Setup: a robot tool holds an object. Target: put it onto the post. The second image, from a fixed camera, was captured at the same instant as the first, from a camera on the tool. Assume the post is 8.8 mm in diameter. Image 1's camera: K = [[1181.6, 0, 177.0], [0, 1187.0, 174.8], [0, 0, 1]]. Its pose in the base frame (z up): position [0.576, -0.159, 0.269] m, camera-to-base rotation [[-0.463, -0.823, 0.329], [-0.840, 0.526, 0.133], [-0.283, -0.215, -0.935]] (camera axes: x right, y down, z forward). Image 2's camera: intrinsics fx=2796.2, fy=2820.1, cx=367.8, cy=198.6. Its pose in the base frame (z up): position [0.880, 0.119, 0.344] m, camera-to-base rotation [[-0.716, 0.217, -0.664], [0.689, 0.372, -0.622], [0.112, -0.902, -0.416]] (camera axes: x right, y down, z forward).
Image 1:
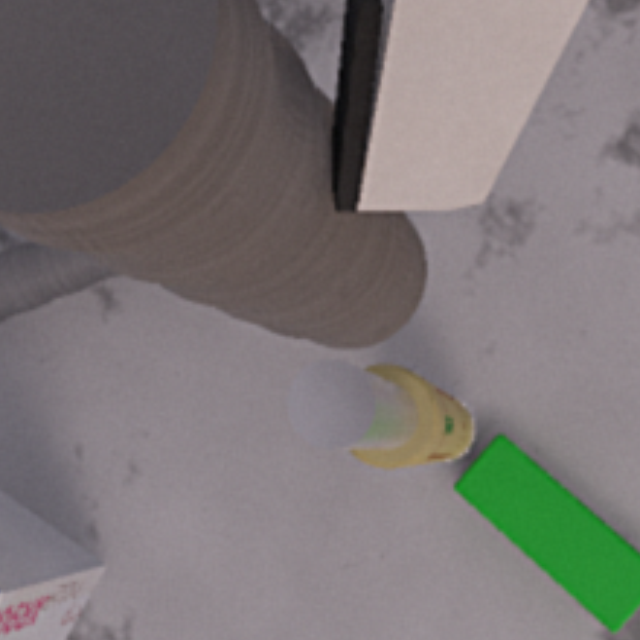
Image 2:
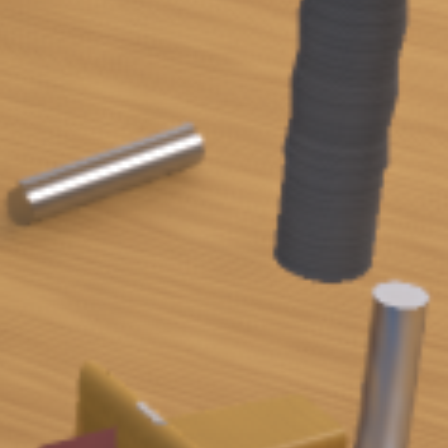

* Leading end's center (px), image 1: [347, 269]
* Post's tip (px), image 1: [330, 403]
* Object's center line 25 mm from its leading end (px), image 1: [289, 224]
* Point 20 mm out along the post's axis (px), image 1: [292, 395]
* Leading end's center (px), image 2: [322, 259]
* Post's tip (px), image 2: [400, 295]
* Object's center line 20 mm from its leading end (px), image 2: [337, 143]
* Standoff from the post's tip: 5.0 mm
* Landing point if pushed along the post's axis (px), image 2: [319, 288]
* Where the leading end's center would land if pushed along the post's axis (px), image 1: [354, 276]
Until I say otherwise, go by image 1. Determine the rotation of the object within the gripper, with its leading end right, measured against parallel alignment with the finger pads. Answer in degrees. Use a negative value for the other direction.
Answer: +18
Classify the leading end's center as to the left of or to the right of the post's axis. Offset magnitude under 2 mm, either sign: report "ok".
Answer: Right
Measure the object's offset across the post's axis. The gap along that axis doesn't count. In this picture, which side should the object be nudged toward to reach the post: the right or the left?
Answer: It should be nudged toward the left.
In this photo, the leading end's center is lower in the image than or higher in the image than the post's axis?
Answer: Higher
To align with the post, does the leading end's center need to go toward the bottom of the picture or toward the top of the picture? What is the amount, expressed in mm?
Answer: 12.6 mm down
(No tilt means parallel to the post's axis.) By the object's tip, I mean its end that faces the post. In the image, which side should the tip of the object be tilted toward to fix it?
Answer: Left
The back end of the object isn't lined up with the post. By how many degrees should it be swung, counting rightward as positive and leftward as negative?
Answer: +2°
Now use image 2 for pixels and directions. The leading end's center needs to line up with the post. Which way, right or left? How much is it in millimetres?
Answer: 12.8 mm right
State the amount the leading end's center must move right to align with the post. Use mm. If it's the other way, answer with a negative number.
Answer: +12.8
